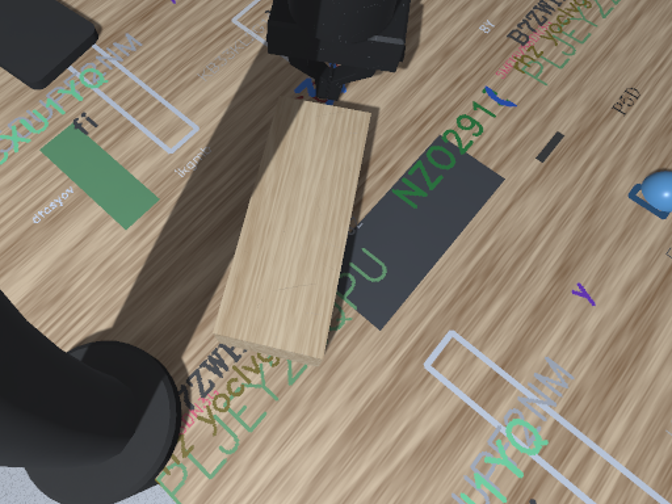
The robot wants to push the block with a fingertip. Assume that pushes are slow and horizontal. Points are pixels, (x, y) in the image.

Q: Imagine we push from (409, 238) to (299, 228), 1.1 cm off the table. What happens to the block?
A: It slides along with almost no turn.
